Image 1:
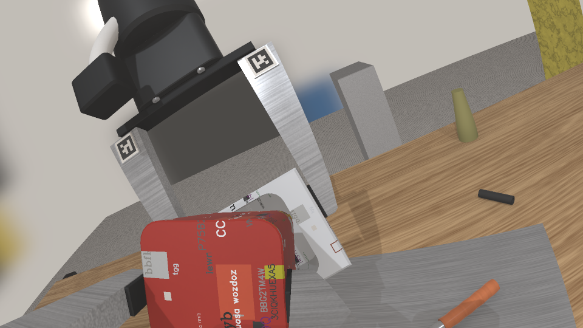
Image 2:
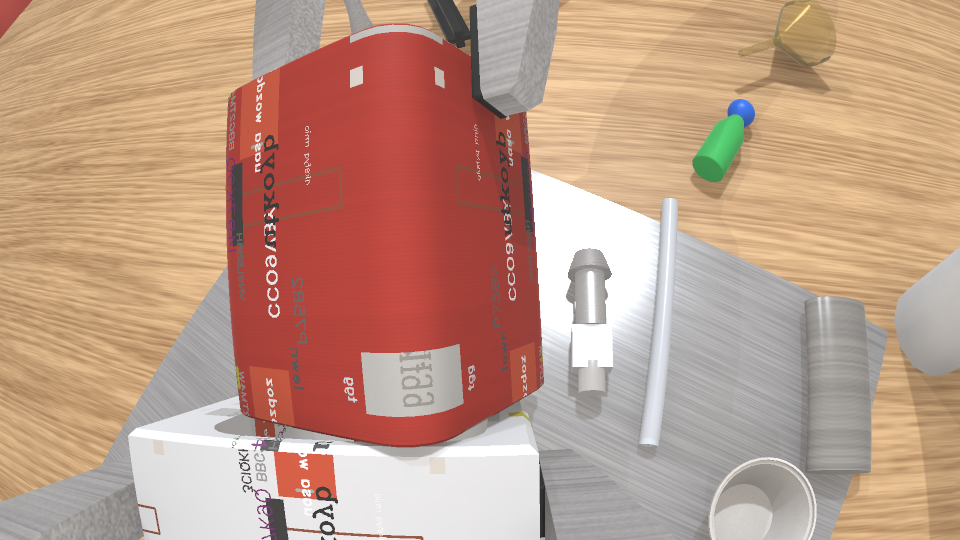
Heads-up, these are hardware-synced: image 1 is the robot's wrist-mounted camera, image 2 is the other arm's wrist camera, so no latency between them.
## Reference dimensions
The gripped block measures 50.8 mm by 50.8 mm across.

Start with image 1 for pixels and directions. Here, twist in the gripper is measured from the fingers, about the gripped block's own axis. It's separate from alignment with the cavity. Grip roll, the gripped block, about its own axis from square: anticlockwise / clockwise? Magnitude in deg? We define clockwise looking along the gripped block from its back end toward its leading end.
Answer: 0.2 deg clockwise
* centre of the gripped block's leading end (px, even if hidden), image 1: (247, 258)
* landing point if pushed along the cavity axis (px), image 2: (396, 411)

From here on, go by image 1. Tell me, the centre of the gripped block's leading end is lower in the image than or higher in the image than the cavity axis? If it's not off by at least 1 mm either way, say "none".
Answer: lower

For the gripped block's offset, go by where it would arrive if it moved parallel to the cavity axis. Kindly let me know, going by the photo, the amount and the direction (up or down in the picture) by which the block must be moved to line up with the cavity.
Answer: Up, 3 mm
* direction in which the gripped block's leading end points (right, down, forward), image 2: [0.06, 1.00, -0.01]
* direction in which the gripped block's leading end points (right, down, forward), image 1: [0.06, 0.10, 0.99]

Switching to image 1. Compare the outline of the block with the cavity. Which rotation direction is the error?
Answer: Clockwise

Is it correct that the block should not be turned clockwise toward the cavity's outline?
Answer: Yes
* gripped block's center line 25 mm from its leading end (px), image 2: (387, 280)
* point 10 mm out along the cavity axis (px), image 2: (364, 364)
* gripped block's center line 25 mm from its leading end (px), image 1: (236, 269)
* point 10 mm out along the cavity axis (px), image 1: (255, 257)
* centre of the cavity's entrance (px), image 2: (366, 410)
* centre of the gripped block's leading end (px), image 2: (396, 400)

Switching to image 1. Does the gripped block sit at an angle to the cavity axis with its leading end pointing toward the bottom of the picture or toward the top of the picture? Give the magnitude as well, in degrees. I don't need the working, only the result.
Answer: 4.0 deg down

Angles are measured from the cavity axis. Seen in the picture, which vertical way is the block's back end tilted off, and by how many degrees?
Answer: Up, 4.0°
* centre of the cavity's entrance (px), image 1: (258, 252)
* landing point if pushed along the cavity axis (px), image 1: (248, 257)
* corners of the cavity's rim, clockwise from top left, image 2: (197, 431), (299, 390), (490, 390), (485, 441)
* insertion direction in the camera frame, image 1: [0.05, 0.04, 1.00]

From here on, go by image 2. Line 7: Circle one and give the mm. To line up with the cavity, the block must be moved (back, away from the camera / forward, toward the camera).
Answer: Back, away from the camera, 2 mm

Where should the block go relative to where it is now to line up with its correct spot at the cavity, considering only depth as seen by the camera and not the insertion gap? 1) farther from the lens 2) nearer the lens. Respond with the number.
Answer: 1
